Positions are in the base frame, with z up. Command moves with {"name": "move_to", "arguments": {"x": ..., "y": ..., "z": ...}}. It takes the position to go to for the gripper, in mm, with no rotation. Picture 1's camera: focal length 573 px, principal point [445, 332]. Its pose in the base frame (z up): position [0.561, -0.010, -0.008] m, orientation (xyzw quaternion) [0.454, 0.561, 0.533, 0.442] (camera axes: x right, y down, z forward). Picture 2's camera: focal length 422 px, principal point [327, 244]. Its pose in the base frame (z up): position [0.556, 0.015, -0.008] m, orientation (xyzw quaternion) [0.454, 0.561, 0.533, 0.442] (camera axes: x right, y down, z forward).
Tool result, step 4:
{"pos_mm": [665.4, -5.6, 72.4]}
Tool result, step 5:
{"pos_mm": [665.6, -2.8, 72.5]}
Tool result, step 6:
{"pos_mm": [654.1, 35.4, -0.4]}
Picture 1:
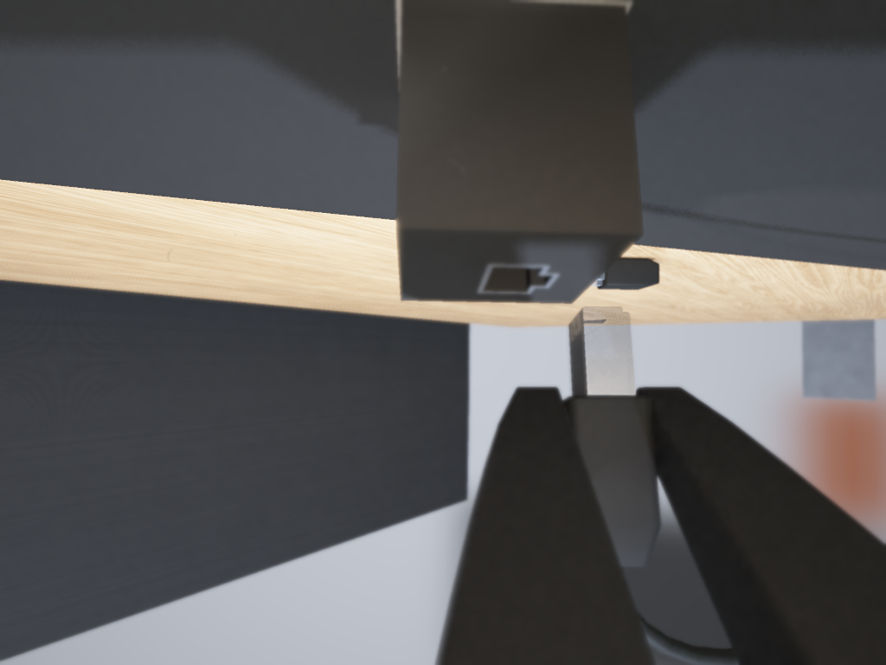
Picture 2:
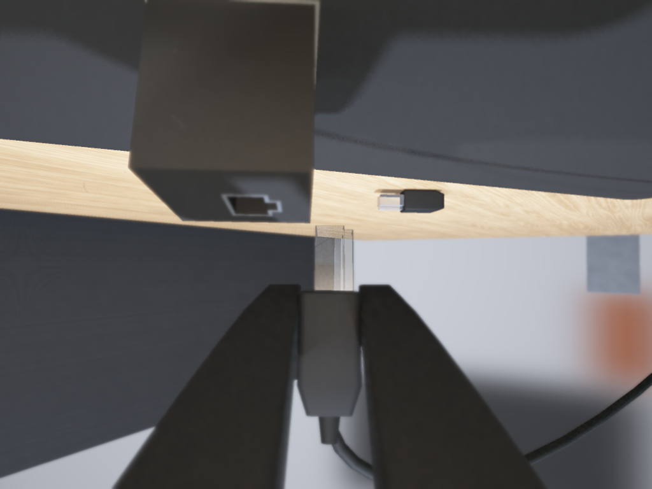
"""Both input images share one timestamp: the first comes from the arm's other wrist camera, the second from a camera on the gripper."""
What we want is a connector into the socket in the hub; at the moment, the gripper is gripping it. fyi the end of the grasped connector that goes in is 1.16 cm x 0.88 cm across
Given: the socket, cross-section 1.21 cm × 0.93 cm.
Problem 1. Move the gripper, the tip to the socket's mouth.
{"name": "move_to", "arguments": {"x": 641.7, "y": 16.1, "z": -4.3}}

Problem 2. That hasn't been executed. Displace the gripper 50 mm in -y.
{"name": "move_to", "arguments": {"x": 654.1, "y": -14.6, "z": -0.4}}
